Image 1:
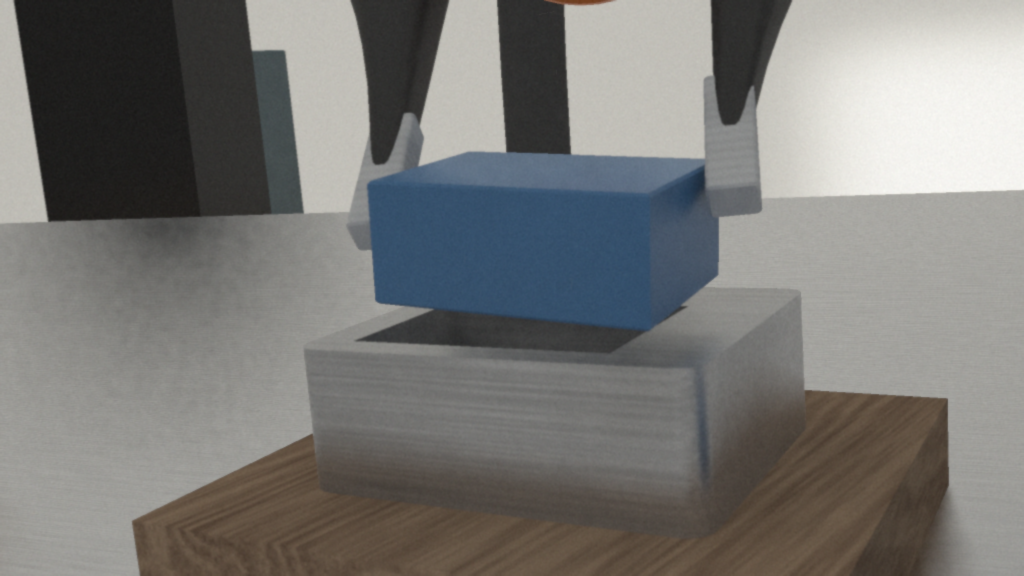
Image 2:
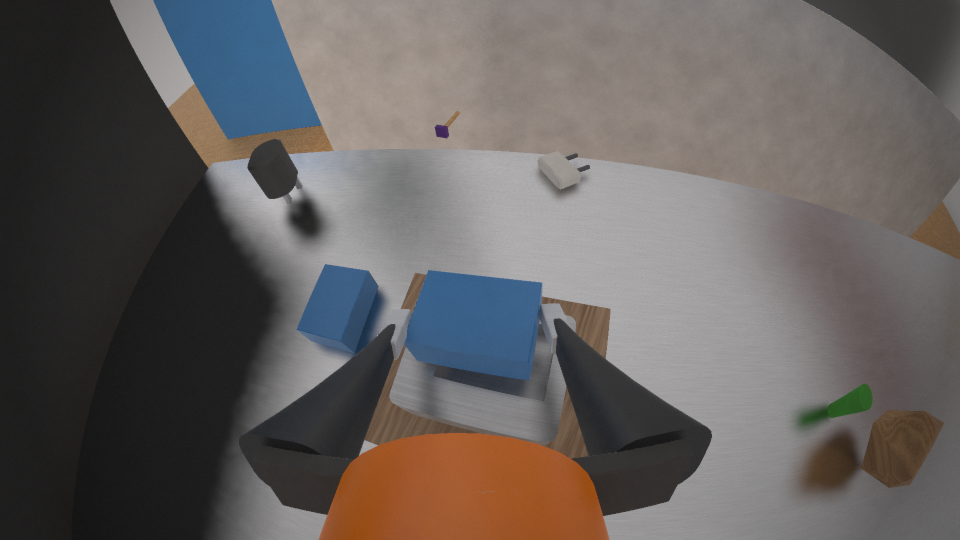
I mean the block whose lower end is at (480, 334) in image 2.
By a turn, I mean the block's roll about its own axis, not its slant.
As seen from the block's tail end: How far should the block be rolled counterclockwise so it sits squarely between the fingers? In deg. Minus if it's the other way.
14

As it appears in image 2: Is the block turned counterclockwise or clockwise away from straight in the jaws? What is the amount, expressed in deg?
14° clockwise
